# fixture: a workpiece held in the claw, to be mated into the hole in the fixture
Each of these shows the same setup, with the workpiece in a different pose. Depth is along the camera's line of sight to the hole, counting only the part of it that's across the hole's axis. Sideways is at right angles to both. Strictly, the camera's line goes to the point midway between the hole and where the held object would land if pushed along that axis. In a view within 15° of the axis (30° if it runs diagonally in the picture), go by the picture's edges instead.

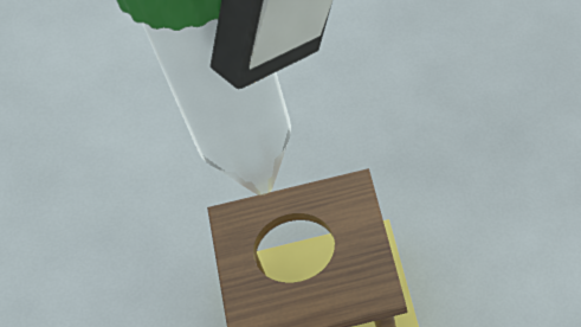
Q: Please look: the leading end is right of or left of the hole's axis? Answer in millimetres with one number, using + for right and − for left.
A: -2
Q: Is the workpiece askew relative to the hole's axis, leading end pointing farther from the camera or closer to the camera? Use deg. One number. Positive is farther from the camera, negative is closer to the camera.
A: 0.0
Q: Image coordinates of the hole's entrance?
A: (293, 247)

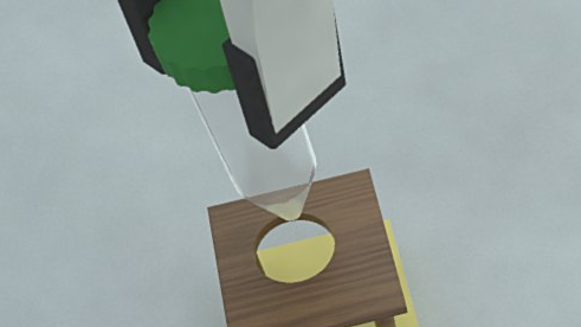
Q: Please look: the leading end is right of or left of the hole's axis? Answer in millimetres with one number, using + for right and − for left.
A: 2
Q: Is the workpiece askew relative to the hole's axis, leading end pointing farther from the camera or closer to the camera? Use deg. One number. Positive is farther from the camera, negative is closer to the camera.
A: 0.6
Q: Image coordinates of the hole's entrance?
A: (293, 247)

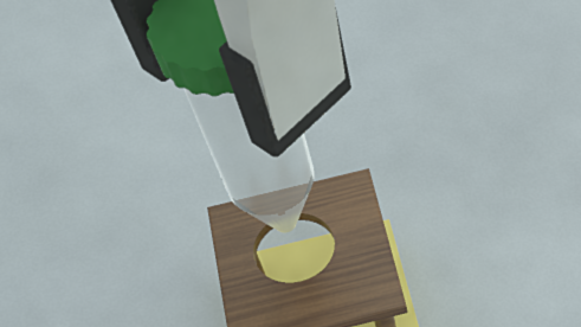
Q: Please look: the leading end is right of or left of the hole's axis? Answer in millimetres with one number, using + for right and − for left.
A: 0
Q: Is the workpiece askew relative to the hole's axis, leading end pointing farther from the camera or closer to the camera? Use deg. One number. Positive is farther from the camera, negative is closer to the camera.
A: 0.0
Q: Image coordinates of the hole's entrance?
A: (293, 247)

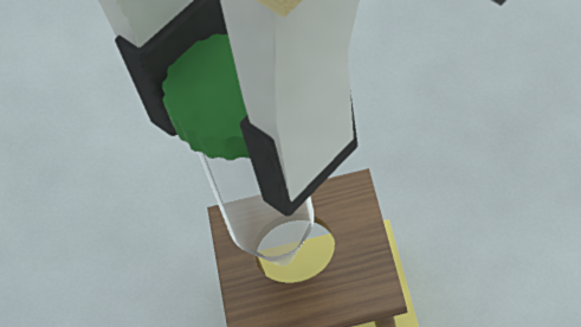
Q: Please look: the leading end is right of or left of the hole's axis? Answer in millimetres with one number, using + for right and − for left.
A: -3
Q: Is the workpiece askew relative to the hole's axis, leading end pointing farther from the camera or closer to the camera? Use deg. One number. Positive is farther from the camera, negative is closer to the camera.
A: 3.9
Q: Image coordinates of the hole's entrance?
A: (293, 247)

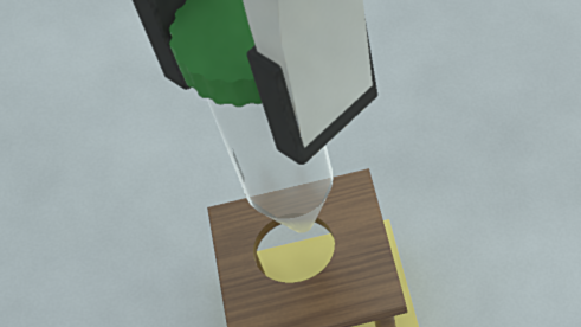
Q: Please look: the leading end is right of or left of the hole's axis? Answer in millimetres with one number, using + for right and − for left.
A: 4
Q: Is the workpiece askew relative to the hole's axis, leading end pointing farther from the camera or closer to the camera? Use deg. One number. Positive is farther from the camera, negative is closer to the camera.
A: 2.3
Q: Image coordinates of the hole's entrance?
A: (293, 247)

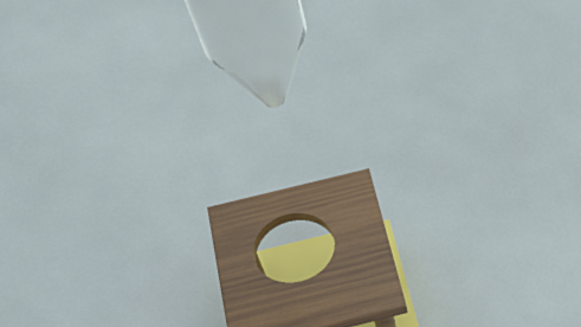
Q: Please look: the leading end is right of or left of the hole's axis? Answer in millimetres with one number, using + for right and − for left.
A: 6
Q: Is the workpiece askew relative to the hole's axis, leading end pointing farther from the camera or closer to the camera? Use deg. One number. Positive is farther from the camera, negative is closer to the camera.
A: 0.2
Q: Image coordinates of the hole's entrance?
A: (293, 247)

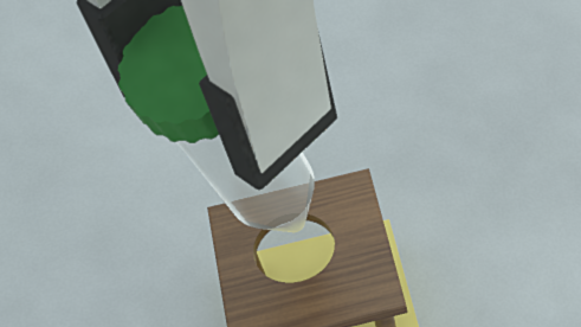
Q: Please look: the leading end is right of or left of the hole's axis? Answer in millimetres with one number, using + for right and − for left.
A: 2
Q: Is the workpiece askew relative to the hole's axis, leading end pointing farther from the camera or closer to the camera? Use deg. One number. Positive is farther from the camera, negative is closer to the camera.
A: 6.1
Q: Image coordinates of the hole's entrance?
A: (293, 247)

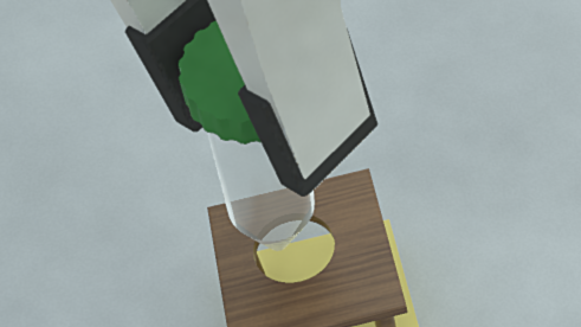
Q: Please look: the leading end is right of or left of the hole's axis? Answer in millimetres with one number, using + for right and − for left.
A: -3
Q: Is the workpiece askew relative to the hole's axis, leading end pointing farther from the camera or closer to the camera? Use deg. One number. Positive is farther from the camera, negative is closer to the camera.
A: 6.1
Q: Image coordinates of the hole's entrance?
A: (293, 247)
